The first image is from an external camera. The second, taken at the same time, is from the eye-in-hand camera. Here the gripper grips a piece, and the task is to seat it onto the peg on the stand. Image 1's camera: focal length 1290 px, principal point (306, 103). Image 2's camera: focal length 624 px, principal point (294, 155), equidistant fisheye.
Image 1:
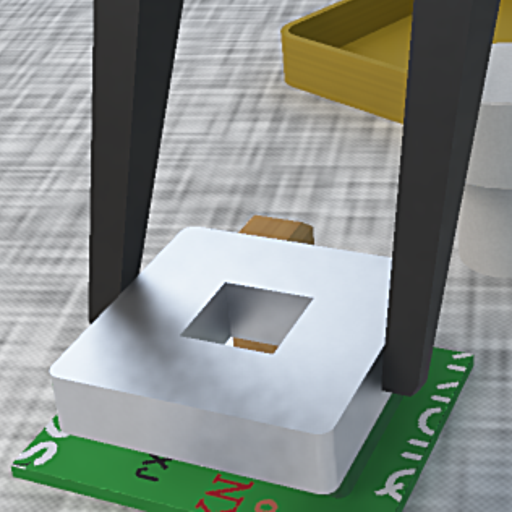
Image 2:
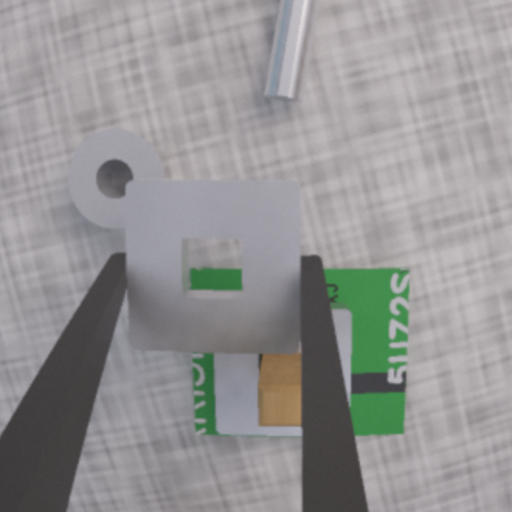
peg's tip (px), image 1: (267, 230)
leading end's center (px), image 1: (253, 373)
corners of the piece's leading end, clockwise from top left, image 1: (193, 276), (434, 319), (333, 499), (54, 432)
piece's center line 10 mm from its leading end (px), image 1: (248, 317)
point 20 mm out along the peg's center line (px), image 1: (258, 133)
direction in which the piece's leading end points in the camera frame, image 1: [0.07, 0.91, 0.42]
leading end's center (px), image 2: (216, 262)
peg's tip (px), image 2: (280, 408)
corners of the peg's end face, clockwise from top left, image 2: (262, 392), (297, 392), (297, 423), (263, 423)
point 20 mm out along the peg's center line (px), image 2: (278, 438)
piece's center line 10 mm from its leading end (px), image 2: (211, 268)
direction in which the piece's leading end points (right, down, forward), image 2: [0.00, 0.02, 1.00]
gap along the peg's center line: 0.10 cm
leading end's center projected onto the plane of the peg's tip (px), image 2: (217, 261)
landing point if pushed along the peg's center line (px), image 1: (254, 378)
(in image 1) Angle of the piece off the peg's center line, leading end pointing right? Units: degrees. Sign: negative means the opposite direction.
0
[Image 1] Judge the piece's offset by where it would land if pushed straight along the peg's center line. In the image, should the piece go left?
No
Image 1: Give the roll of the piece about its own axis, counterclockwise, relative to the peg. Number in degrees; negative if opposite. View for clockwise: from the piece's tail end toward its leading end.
0
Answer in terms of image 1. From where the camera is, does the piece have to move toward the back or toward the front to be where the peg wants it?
back
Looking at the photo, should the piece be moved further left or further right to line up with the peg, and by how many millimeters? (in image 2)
Further right, 26.6 mm
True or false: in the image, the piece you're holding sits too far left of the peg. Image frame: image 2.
True
